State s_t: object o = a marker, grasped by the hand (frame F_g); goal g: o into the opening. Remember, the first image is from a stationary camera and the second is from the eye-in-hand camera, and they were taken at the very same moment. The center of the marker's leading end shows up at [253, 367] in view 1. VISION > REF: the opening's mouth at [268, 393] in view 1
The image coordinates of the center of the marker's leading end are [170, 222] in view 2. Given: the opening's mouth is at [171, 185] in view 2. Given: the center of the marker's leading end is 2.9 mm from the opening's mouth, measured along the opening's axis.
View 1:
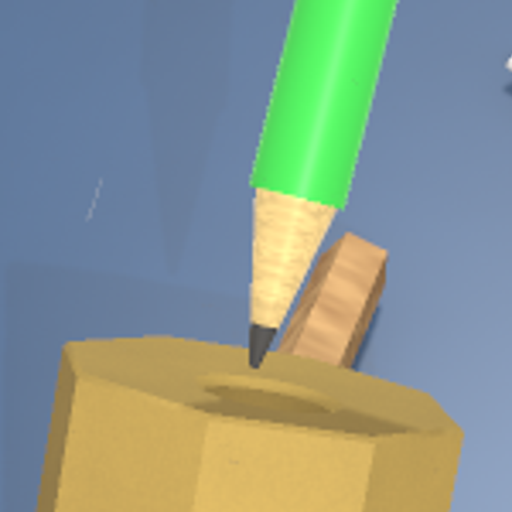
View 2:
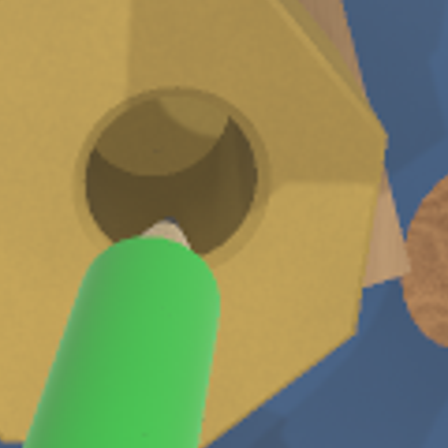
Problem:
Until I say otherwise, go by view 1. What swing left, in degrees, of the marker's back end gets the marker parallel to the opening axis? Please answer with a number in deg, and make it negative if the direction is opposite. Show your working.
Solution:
Leading end at [253, 367]
50 mm back along its center line: [341, 19]
If it were straight, that would be at [316, 13]
The difference has a component of 26.0 px right
At about 7.27 px/mm, that's 26.0 / 7.27 = 3.6 mm
Its back end leans asin(3.6 / 50) = 4° that way, so its leading end points left
Answer: +4
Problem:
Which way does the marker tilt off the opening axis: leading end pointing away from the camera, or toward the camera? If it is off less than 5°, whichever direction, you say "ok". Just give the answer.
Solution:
toward
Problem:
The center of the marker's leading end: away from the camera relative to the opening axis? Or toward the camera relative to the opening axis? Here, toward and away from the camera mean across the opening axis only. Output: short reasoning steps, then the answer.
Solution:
View 1: leading end at [253, 367], opening at [268, 393]
View 2: leading end at [170, 222], opening at [171, 185]
Let g be the gap along the axis, d the offset away from view 1's camera, and s the offset to the right in view 1
s ≈ -2.6 mm
In view 1 it looks 3.2 mm out along the axis: 0.98 g + 0.19 d = 3.2
In view 2 it looks -0.9 mm across the axis (right is positive): -0.95 d - 0.31 s = -0.9
Solving: g = 2.9 mm, d = 1.8 mm
Answer: away
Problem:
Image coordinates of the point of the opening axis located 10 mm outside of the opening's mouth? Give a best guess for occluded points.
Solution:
[280, 323]
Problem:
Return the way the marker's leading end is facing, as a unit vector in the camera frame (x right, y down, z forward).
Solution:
[-0.25, 0.97, 0.06]
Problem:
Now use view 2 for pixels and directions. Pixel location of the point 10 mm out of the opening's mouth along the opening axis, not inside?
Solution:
[177, 215]
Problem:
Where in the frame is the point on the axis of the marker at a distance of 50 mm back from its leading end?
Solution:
[120, 414]
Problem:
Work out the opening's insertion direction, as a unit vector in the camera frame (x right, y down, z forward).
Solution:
[0.03, -0.47, 0.88]
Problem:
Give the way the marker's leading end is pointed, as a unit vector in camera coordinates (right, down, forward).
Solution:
[0.17, -0.47, 0.87]
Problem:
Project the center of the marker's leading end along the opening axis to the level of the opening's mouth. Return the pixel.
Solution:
[168, 213]
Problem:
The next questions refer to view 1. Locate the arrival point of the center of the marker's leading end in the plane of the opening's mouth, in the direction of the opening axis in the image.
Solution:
[250, 387]
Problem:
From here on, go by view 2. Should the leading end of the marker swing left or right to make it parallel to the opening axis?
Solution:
left
